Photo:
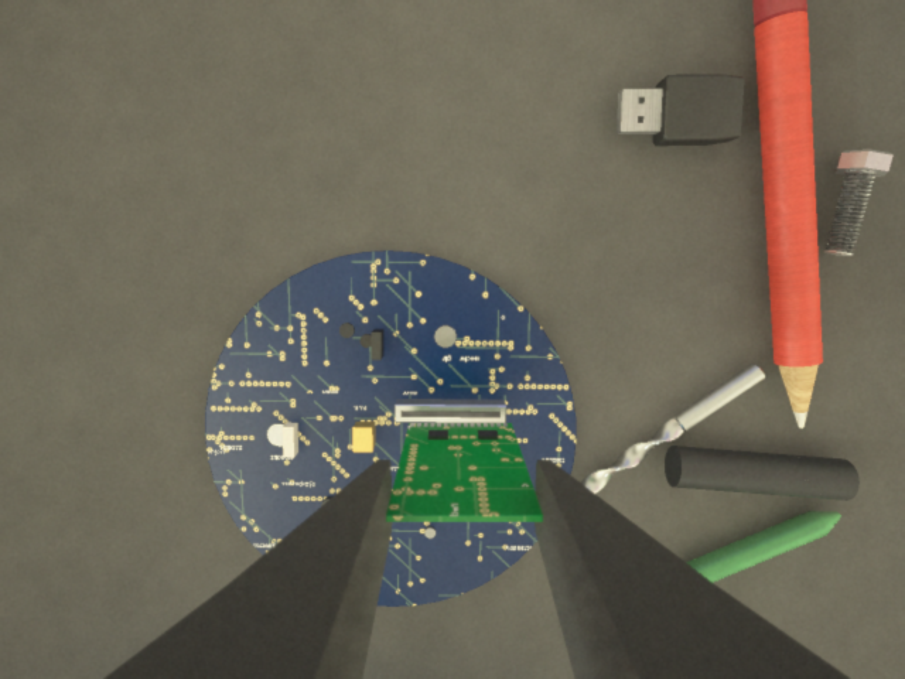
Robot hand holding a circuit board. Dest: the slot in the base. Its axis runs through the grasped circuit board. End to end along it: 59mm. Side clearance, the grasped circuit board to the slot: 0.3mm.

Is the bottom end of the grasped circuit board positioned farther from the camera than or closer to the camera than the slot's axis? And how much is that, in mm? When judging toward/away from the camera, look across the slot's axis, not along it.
Farther, 1.2 mm
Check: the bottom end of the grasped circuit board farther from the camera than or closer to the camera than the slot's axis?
Farther
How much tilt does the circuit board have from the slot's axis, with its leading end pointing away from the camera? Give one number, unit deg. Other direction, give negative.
0
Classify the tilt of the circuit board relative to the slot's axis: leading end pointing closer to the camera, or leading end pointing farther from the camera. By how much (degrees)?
0°
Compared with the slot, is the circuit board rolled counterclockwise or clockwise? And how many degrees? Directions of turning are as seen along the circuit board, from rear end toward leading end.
Counterclockwise, 1°
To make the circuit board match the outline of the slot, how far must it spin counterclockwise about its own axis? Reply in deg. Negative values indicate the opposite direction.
-1
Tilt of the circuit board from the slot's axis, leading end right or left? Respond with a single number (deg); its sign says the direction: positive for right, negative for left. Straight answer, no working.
0
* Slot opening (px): (450, 414)
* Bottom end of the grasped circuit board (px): (460, 425)
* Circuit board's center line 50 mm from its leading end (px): (463, 499)
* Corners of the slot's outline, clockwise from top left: (400, 410), (500, 411), (500, 418), (400, 417)
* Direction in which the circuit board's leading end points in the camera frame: [0.00, -0.16, 0.99]
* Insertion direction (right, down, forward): [0.00, -0.16, 0.99]
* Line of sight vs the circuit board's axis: 18°
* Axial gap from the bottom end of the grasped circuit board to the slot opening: 7.2 mm
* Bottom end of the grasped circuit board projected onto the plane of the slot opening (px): (459, 417)
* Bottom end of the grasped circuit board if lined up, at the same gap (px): (450, 421)
